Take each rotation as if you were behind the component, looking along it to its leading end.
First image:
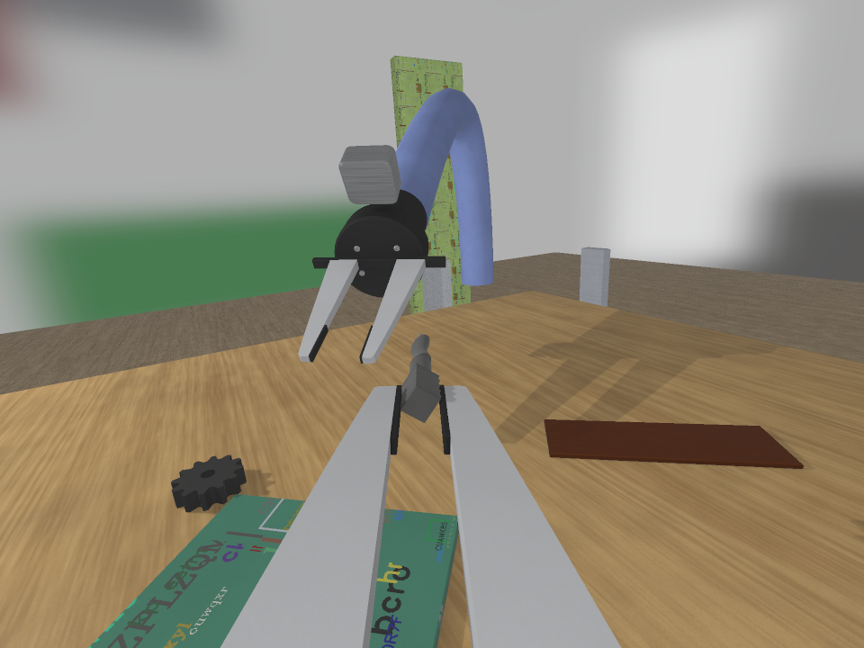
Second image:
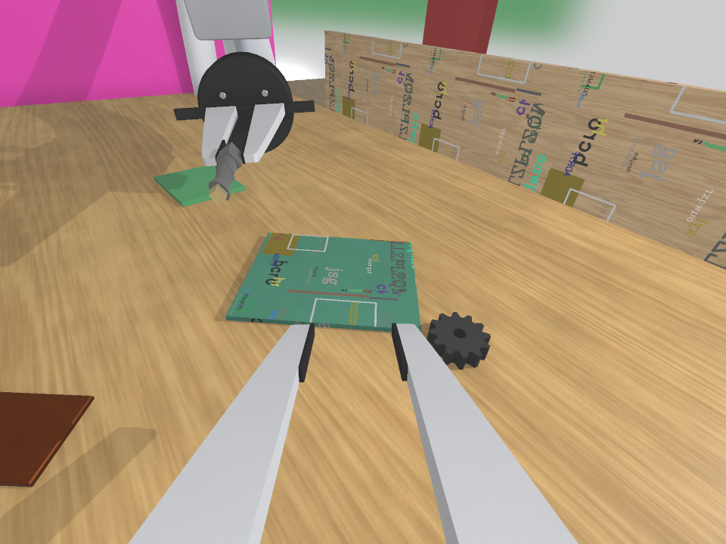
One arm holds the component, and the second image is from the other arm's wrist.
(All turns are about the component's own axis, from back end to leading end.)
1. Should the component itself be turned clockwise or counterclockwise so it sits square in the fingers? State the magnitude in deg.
31° counterclockwise
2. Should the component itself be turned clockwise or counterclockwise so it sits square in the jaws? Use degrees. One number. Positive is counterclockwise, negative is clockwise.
31
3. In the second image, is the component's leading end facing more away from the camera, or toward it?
Toward
